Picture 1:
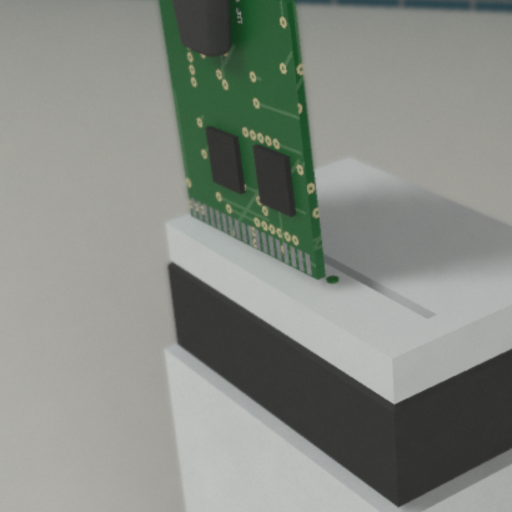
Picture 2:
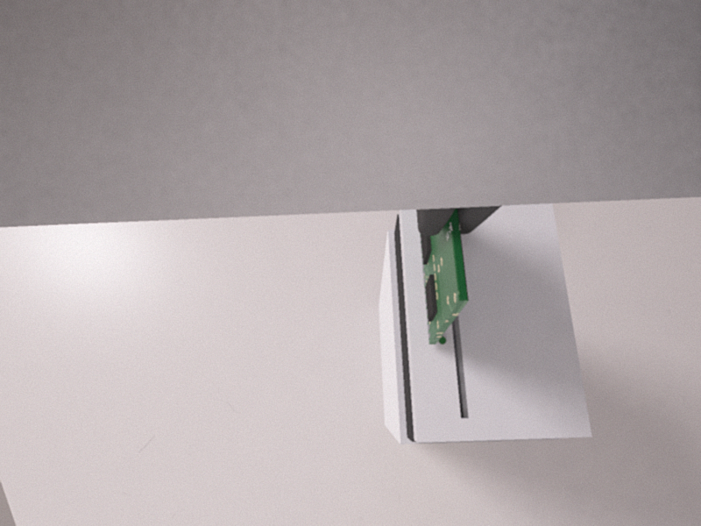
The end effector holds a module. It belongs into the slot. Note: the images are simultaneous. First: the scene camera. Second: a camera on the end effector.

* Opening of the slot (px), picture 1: (351, 273)
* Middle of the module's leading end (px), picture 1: (253, 245)
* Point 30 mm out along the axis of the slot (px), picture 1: (340, 93)
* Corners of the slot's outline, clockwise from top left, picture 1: (277, 237), (286, 233), (437, 314), (427, 318)
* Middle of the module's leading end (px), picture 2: (425, 273)
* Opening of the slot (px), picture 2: (457, 339)
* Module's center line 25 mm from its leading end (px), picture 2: (438, 237)
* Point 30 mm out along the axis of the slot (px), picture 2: (485, 319)
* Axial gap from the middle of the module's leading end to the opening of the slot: 1.0 mm
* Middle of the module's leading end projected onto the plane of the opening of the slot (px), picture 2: (425, 274)
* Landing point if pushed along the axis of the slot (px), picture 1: (254, 250)
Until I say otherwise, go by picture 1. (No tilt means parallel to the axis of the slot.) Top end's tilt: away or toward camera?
away
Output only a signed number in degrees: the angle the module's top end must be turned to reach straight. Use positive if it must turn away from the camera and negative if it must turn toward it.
-2
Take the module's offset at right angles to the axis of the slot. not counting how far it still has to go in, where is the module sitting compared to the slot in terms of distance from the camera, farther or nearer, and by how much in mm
farther, 10.8 mm
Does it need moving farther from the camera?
No.
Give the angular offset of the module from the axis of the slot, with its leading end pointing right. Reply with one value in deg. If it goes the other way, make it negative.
2
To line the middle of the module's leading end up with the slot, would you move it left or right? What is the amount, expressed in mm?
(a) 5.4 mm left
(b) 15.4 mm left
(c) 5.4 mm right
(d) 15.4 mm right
d
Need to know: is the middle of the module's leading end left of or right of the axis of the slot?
Left
